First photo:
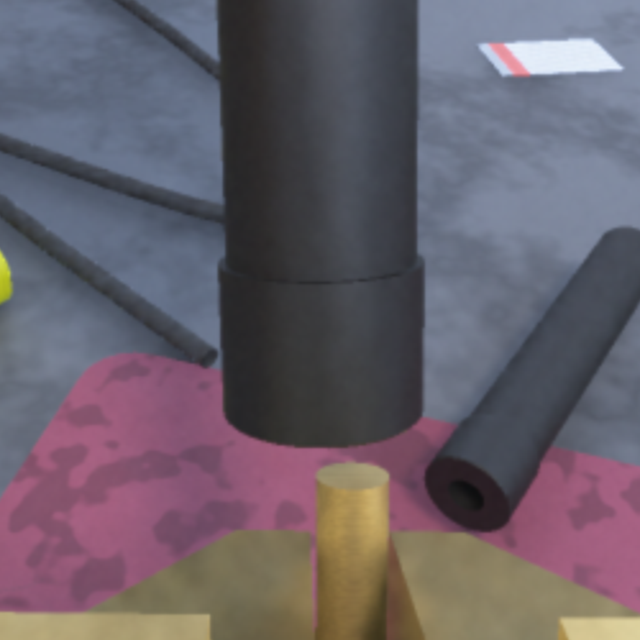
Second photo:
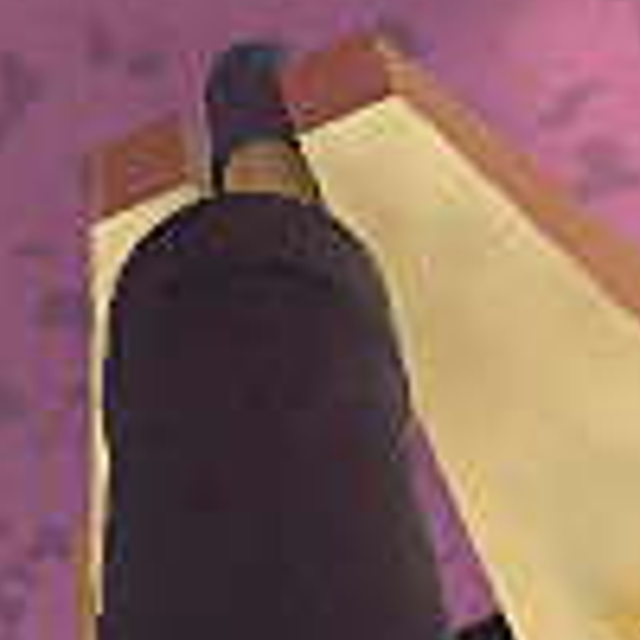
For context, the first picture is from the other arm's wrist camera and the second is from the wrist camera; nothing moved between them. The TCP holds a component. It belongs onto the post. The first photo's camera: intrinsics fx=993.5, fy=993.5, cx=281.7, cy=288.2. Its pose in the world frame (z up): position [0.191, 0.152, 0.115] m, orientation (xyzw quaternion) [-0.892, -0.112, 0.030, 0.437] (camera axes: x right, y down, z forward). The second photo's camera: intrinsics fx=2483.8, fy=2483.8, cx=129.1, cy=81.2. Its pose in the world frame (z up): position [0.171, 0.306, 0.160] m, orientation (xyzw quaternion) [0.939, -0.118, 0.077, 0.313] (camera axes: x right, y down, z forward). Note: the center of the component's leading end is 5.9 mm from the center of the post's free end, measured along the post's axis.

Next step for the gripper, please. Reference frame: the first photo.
Swing the component's tail end 3° away from the camera, pivoting on its leading end. Shift the component 2 mm right and 1 mm away from the camera. Then slide it straight on.
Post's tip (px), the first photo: (352, 475)
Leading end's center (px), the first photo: (322, 411)
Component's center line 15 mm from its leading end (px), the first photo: (320, 228)
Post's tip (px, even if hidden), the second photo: (279, 262)
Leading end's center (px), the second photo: (249, 324)
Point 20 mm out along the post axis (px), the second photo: (293, 372)
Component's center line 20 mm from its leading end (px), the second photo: (260, 467)
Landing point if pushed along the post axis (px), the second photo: (246, 294)
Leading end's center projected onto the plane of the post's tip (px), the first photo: (322, 480)
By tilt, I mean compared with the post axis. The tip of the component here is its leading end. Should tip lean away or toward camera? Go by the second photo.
away
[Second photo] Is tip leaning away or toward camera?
toward
